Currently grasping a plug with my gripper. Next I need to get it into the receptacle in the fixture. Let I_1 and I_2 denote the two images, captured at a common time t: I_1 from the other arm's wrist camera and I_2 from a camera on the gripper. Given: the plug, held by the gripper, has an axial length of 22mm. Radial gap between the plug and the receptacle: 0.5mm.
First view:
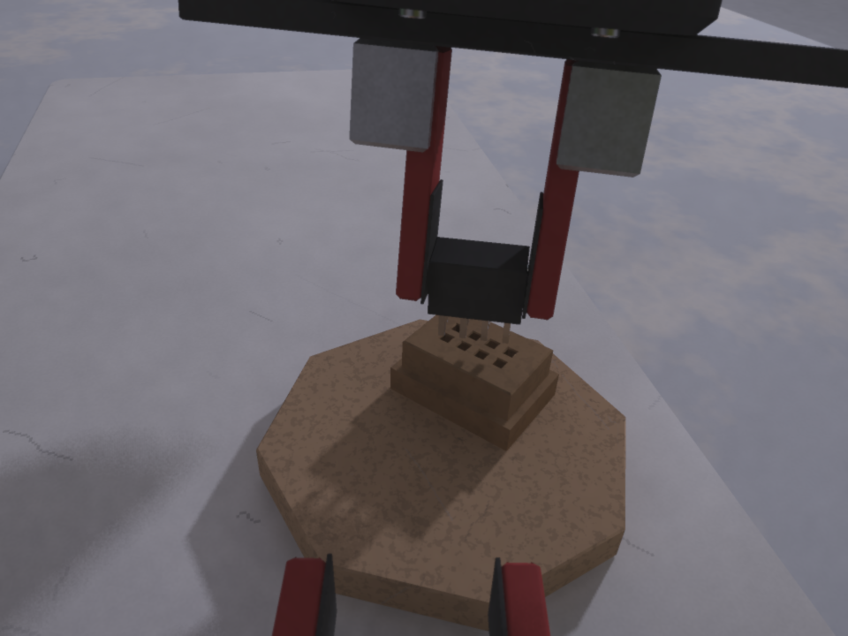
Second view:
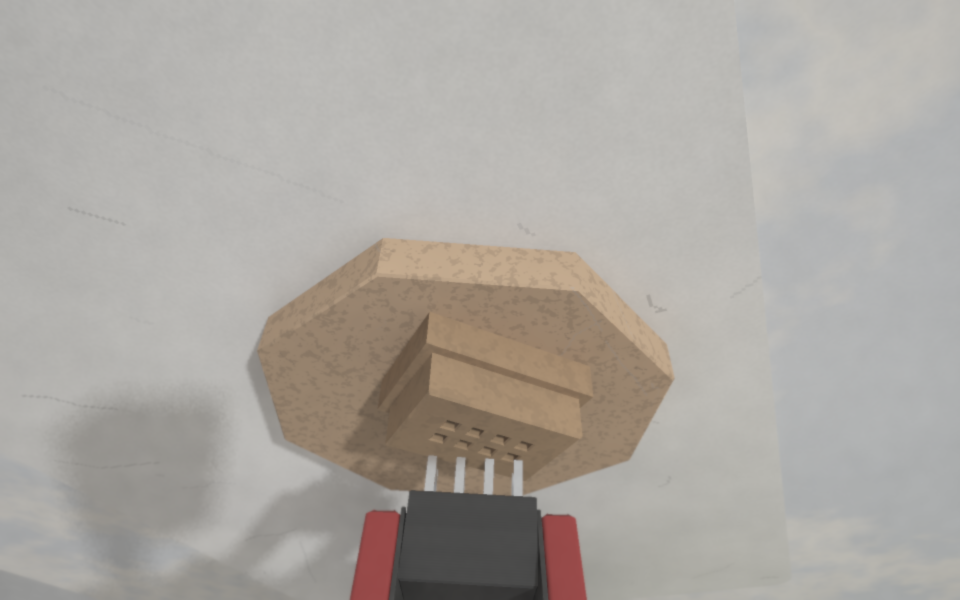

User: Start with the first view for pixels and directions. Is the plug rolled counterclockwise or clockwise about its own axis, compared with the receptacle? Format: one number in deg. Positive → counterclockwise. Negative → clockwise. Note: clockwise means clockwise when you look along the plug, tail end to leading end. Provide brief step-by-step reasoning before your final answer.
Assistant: Across its leading end, its midline runs from (440, 326) to (509, 335)
Matched to the receptacle, that would run from (445, 318) to (504, 344)
So it's rolled about 26° counterclockwise
Answer: 26
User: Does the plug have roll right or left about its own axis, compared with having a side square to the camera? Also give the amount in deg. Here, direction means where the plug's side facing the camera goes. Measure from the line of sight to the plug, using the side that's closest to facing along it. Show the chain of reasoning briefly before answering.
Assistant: Across its leading end, its midline runs from (440, 326) to (509, 335)
Square to the camera, that would run from (439, 328) to (509, 333)
So it's rolled about 4° left
Answer: 4 deg left
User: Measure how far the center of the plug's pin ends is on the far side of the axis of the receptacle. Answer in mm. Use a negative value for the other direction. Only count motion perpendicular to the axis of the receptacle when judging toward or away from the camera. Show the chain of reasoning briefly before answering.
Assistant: The first view: leading end at (474, 330), receptacle at (478, 344)
The second view: leading end at (475, 466), receptacle at (482, 442)
Let g be the gap along the axis, d the offset away from the first view's camera, and s the offset to the right in the first view
s ≈ -1.2 mm
In the first view it looks 3.2 mm out along the axis: 0.78 g + 0.63 d = 3.2
In the second view it looks 4.3 mm out along the axis: 0.88 g - 0.48 d - 0.02 s = 4.3
Solving: g = 4.6 mm, d = -0.6 mm
Answer: -0.6
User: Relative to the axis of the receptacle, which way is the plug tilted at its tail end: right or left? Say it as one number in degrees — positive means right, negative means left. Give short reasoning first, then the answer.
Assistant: Leading end at (474, 330)
20 mm back along its center line: (479, 260)
If it were straight, that would be at (482, 260)
The difference has a component of 2.5 px left
At about 4.49 px/mm, that's 2.5 / 4.49 = 0.6 mm
Its tail end leans asin(0.6 / 20) = 2° that way, so its leading end points right
Answer: -2
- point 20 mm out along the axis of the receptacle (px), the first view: (485, 276)
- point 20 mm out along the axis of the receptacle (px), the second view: (479, 551)
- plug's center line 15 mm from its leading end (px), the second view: (470, 550)
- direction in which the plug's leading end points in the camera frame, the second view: [0.05, -0.75, 0.66]
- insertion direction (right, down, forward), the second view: [0.02, -0.74, 0.67]
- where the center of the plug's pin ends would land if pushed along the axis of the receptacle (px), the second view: (475, 443)
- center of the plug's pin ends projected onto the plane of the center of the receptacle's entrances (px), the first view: (472, 345)
